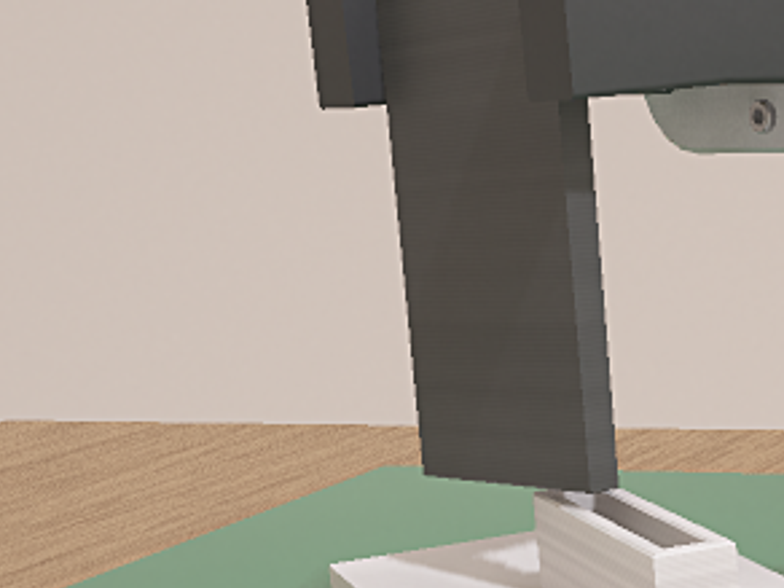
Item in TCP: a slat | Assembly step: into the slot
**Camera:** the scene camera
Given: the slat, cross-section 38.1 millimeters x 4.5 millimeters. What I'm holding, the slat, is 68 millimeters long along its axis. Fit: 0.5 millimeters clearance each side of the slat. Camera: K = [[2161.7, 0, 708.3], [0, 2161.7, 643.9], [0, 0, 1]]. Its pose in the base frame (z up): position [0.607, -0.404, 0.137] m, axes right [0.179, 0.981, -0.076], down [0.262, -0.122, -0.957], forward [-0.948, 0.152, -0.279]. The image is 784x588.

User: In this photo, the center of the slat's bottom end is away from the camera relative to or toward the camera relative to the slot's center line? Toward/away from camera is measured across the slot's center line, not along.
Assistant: away
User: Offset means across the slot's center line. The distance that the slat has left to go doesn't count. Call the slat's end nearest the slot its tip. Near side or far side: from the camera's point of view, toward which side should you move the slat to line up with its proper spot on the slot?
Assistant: Near side
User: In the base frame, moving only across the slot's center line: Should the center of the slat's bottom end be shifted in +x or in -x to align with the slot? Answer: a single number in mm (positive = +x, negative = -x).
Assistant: 21.2
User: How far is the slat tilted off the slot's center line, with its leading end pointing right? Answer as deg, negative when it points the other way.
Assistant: -0.6
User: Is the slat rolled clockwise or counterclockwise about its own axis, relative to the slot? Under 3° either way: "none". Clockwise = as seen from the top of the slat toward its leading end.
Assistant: counterclockwise
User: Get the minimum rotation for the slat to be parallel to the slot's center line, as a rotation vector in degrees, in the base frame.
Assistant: [1, 4, 0]
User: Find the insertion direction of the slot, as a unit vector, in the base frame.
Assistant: [0.00, 0.00, -1.00]
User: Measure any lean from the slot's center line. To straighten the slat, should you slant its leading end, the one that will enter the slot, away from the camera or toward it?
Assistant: away
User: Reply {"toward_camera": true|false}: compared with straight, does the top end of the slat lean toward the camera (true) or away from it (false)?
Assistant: {"toward_camera": false}
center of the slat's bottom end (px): (516, 482)
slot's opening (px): (627, 514)
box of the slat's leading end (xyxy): [423, 471, 619, 494]
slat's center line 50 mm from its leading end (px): (481, 91)
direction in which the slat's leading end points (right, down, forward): [0.07, 0.97, 0.21]
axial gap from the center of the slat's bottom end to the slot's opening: 1.2 mm
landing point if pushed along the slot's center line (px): (517, 491)
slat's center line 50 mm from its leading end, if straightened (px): (476, 91)
